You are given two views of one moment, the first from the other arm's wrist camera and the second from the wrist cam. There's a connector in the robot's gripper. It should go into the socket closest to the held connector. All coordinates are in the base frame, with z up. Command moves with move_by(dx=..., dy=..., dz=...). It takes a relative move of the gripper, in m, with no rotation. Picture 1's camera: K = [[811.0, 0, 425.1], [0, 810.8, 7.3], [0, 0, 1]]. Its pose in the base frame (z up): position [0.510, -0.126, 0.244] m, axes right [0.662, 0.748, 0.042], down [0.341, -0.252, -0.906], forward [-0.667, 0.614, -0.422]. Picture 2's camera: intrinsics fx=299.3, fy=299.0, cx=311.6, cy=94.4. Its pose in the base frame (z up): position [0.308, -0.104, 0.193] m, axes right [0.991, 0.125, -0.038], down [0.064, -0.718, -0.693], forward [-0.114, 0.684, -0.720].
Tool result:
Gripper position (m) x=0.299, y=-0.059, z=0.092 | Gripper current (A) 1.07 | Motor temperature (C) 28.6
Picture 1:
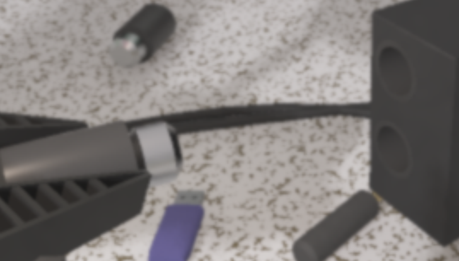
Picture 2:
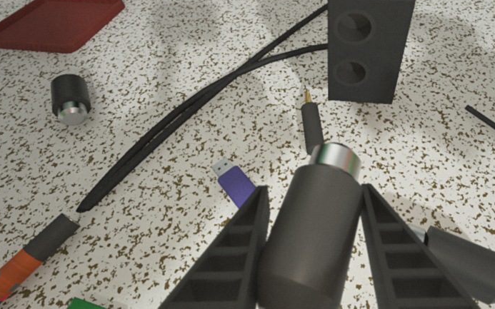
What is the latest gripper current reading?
1.07 A
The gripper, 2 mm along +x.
move_by(dx=0.002, dy=0.000, dz=0.000)
